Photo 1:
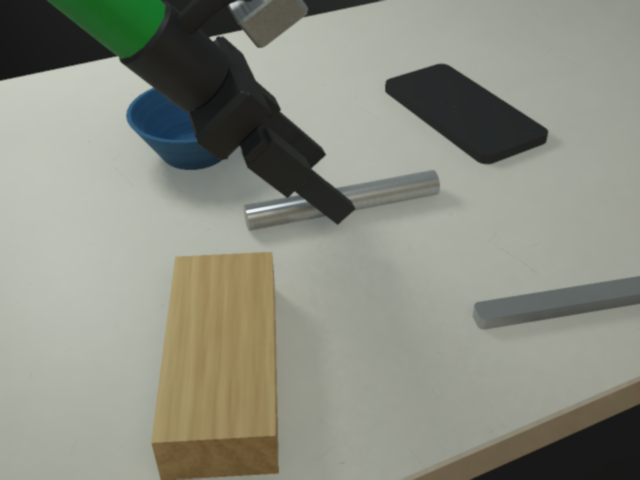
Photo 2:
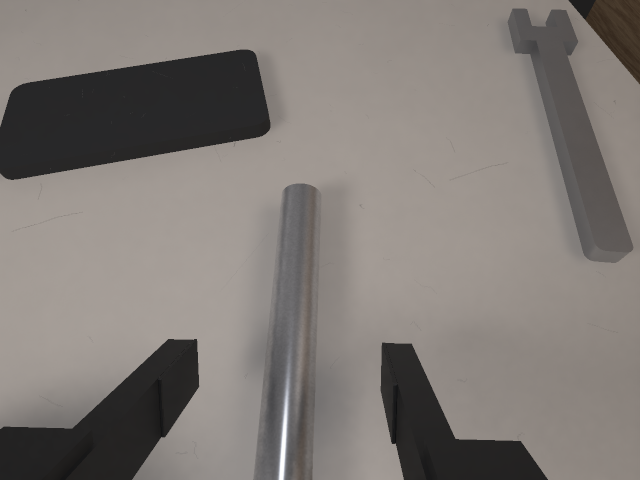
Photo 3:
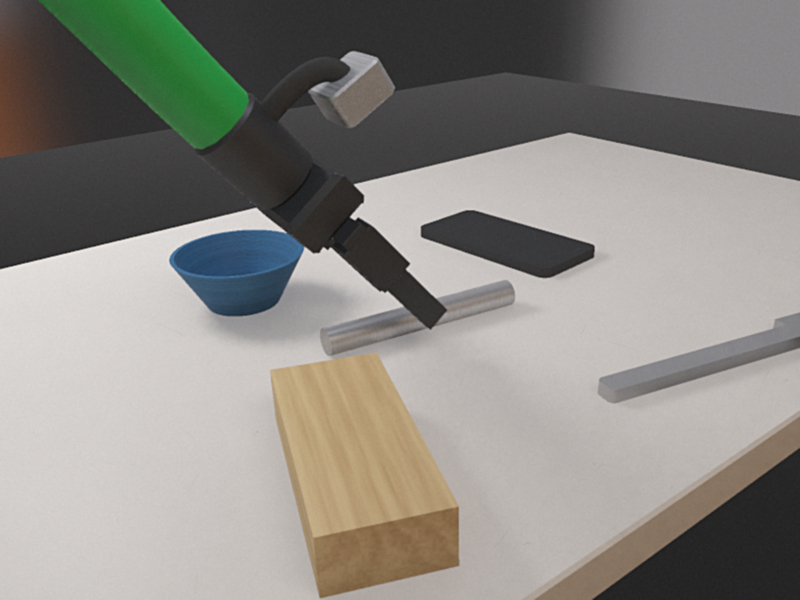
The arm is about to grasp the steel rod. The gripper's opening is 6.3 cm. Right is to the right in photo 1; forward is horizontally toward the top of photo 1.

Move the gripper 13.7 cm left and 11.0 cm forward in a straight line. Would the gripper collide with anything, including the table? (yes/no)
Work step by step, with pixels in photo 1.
Path of the gripper's tip: [330, 185] to [169, 112]
Height above the table: 2.7 cm to 2.7 cm
After 4.8 cm, a finger hits the bowl at [239, 125].
Answer: yes
